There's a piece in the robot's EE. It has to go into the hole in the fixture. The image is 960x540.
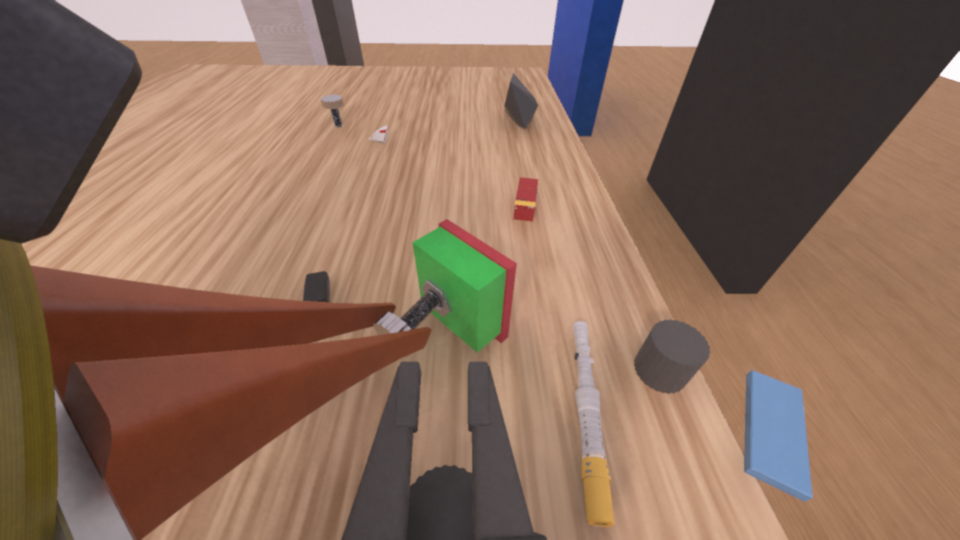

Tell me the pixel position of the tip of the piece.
[433, 298]

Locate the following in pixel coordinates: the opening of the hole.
[434, 299]

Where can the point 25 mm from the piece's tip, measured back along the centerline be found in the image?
[400, 330]

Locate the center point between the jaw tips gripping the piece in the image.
[409, 324]

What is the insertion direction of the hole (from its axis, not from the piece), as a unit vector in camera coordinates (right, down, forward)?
[0.70, -0.49, 0.52]

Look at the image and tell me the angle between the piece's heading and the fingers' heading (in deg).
42.8°

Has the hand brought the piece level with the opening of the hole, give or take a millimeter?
yes

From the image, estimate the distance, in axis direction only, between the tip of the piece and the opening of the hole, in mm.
0.8 mm

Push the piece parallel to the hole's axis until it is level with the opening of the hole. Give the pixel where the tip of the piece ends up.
[434, 297]

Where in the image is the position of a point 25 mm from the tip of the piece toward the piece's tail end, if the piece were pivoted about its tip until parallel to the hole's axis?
[395, 324]

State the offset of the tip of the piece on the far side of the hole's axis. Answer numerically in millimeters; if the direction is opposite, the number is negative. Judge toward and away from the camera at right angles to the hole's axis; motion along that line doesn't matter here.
-1.5

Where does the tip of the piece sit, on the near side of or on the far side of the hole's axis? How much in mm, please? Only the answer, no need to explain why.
near side, 1.5 mm

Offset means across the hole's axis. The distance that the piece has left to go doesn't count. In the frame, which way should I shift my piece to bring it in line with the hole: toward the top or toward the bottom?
bottom

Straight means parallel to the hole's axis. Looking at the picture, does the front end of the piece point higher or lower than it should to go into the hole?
higher
